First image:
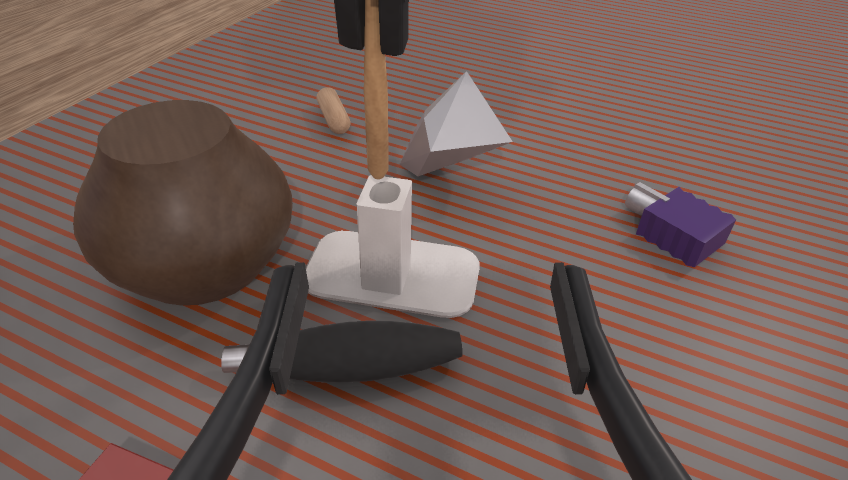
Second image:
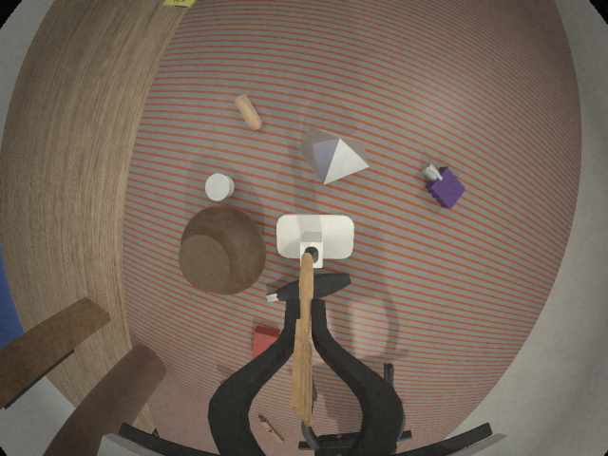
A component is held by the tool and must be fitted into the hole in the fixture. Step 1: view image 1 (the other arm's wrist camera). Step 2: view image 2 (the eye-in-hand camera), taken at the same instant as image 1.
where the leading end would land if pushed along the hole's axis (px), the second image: (307, 253)
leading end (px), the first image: (378, 173)
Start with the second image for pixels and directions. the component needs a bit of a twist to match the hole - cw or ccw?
cw
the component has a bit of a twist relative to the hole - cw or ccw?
ccw
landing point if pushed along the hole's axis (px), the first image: (378, 189)
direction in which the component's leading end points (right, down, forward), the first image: [-0.04, 0.63, 0.78]
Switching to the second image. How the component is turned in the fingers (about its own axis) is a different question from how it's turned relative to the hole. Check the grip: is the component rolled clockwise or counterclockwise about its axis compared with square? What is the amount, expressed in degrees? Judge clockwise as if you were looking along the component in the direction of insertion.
14 deg counterclockwise
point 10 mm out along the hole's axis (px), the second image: (310, 259)
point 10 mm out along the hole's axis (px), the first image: (384, 169)
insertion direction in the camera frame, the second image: [0.06, -0.21, 0.98]
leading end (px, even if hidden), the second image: (307, 256)
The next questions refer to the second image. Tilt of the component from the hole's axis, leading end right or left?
left
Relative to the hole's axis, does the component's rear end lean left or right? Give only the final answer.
right
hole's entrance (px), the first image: (384, 192)
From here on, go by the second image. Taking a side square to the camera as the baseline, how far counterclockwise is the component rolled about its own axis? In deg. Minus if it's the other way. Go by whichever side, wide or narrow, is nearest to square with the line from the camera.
16
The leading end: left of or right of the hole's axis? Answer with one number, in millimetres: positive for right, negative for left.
-2.7
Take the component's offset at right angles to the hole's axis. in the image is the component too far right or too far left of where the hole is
too far left
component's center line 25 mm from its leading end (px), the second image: (306, 275)
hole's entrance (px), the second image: (311, 255)
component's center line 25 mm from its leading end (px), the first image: (376, 117)
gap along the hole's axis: 7.0 mm
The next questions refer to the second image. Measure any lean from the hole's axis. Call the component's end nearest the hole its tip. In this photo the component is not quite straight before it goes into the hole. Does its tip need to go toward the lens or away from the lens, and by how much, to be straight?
Away from the lens, 10°
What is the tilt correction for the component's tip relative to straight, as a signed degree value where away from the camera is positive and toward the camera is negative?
+10°
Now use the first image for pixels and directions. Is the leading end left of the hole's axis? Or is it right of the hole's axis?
left
